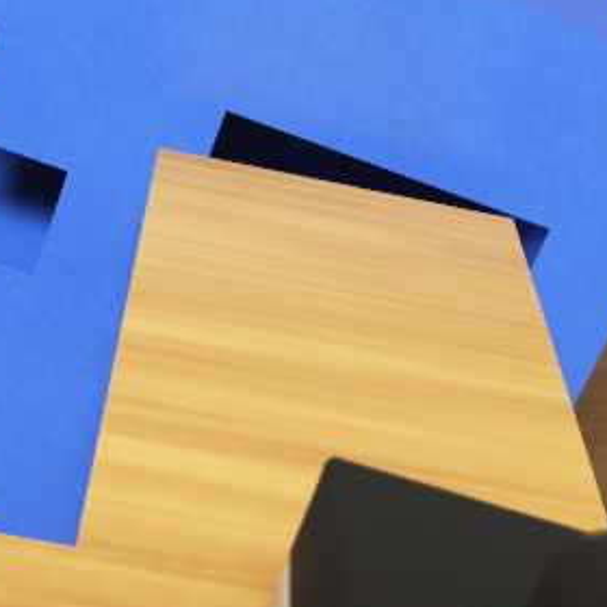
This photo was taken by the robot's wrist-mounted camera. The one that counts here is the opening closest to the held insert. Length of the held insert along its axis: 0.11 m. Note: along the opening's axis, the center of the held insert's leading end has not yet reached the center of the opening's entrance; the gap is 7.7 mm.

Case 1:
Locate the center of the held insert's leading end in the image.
[299, 344]

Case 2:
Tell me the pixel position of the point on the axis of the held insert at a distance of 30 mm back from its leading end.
[301, 506]

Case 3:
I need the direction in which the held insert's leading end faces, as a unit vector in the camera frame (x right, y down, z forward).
[0.00, -0.48, 0.88]

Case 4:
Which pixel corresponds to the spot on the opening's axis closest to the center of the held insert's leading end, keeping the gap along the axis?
[328, 354]

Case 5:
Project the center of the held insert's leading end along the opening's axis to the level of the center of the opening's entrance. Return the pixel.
[299, 310]

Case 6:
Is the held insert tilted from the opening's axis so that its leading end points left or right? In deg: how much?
0.0 deg

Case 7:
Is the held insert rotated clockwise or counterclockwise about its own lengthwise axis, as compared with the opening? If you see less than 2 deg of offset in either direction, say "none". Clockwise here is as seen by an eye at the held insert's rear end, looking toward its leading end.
Counterclockwise

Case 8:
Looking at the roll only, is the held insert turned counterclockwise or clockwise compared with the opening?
Counterclockwise

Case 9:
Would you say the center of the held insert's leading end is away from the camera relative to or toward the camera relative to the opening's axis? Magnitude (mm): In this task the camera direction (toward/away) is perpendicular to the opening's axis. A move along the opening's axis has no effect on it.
Toward, 1 mm

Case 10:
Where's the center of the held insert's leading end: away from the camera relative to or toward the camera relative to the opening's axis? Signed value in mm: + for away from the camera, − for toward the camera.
-1
